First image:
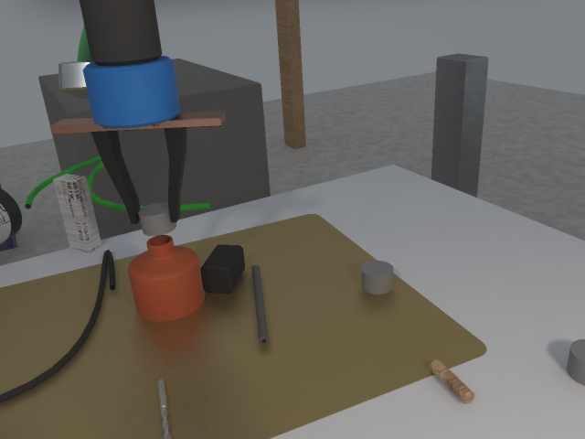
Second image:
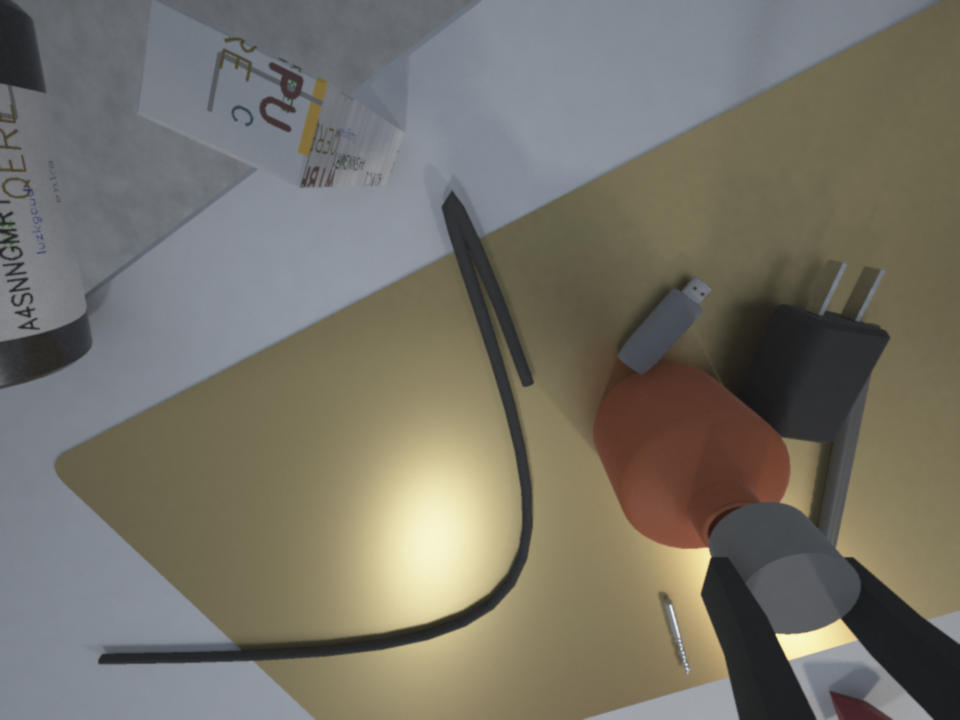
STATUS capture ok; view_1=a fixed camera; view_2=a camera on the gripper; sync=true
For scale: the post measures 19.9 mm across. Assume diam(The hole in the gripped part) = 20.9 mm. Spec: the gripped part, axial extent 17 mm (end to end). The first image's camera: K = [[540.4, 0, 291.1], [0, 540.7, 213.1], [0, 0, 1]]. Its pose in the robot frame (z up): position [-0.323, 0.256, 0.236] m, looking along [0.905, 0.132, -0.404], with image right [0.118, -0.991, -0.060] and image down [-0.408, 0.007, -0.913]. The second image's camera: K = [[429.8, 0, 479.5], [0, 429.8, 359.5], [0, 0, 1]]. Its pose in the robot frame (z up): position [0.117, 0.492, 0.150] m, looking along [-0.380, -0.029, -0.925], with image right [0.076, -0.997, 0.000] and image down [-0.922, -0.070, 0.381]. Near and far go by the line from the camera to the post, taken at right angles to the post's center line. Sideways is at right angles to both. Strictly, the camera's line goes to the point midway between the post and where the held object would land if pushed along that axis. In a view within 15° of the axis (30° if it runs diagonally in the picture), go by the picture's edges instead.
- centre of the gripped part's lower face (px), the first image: (159, 228)
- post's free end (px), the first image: (159, 240)
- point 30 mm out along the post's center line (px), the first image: (153, 204)
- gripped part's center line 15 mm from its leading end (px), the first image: (155, 211)
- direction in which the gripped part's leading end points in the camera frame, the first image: [0.12, 0.91, 0.39]
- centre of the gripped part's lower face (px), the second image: (759, 540)
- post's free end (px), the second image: (736, 529)
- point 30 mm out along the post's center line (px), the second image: (812, 630)
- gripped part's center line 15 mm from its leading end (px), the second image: (794, 589)
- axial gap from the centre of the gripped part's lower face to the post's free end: 8.1 mm
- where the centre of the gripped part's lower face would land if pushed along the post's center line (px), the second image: (741, 518)
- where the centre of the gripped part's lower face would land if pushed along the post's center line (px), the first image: (161, 238)
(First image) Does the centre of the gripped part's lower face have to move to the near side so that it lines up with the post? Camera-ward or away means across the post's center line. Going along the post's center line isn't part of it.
yes
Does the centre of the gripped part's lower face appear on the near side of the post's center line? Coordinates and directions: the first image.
no
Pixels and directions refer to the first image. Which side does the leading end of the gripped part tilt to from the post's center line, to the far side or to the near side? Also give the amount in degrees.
near side, 1 degree
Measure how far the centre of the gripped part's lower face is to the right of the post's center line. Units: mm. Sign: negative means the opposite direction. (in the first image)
1.7
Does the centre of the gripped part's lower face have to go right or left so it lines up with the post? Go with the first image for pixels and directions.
left
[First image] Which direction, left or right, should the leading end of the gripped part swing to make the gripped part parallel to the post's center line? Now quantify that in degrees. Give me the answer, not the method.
left, 3 degrees
